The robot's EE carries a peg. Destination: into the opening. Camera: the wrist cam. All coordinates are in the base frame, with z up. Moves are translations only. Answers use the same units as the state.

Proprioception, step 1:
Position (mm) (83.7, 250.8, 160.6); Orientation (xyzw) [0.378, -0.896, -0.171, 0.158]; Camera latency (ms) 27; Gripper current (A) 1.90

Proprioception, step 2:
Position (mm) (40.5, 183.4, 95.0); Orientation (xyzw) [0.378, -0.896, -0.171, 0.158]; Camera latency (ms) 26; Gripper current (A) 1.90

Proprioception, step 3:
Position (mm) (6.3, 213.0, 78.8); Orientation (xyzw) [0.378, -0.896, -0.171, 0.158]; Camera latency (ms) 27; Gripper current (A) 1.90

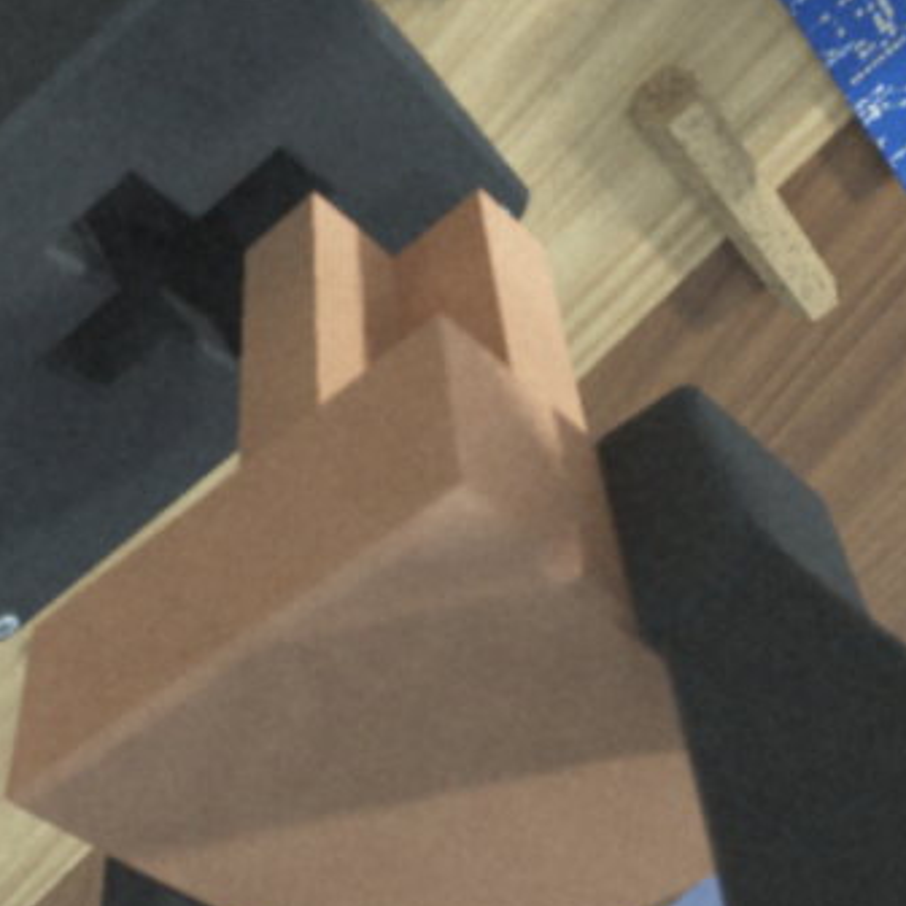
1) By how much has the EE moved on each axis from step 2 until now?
(-34.2, 29.6, -16.2)

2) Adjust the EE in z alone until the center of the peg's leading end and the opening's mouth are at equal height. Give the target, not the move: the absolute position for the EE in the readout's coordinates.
(6.3, 213.0, 65.9)
